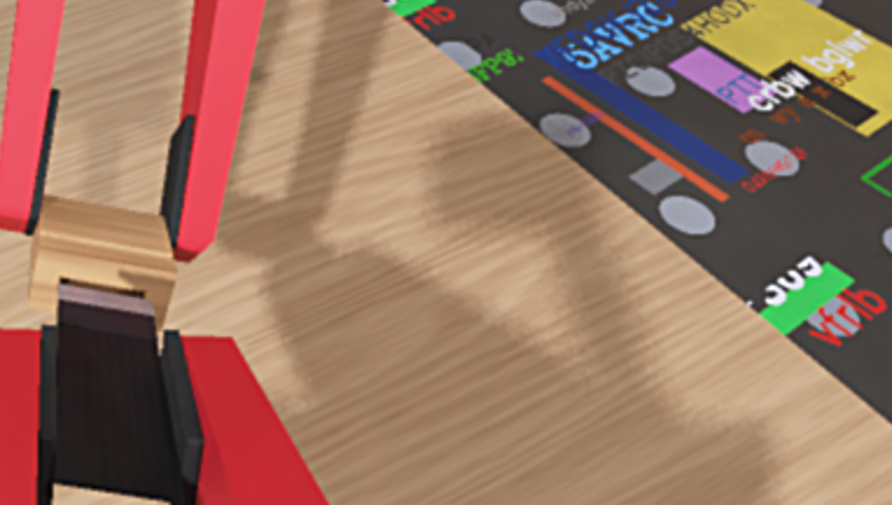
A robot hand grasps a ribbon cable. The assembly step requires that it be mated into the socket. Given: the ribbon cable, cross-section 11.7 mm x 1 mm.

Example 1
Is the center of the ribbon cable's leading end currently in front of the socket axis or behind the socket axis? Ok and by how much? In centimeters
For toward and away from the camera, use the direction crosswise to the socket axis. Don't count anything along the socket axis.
In front, 0.92 cm

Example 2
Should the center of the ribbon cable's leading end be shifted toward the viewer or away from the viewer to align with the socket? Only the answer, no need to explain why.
Away

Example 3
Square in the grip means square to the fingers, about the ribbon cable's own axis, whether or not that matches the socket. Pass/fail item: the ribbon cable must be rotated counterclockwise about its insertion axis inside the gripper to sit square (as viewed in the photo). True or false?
True

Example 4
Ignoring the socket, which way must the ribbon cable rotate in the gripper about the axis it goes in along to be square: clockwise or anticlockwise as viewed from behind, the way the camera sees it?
anticlockwise

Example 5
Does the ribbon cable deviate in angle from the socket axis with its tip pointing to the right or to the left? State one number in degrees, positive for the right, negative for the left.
0

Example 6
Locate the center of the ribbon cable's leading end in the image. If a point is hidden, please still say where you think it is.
(104, 296)

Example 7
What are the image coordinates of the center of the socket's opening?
(101, 291)

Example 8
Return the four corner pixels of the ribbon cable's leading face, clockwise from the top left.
(58, 284), (151, 300), (149, 308), (56, 291)

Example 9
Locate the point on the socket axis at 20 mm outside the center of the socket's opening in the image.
(107, 360)

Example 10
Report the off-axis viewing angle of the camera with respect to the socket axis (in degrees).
26°

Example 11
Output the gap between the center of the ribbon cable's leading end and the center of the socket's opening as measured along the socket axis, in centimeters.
2.02 cm

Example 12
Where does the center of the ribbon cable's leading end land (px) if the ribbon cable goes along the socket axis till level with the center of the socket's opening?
(98, 232)
